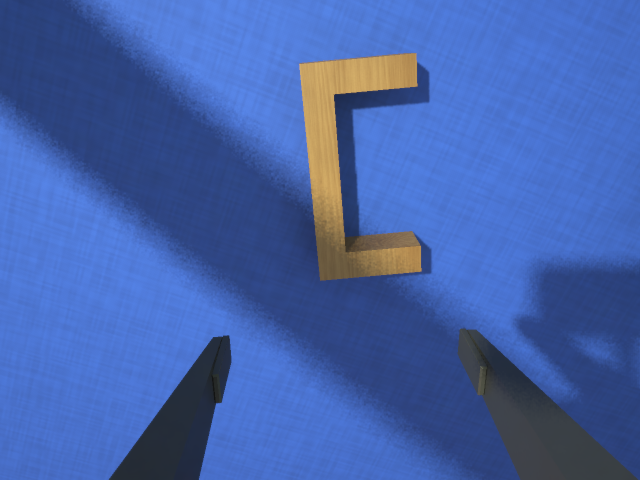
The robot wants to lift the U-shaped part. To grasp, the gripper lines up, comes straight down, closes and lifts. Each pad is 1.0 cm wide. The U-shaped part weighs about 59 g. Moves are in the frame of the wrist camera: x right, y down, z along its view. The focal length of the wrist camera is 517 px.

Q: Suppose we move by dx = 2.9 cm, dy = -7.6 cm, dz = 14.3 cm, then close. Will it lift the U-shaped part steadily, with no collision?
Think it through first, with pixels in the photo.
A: Open fingertips: (320, 171) and (443, 168)
Their height above the table: 1.0 cm
Way in: a finger hits the U-shaped part at (318, 185).
Answer: No.
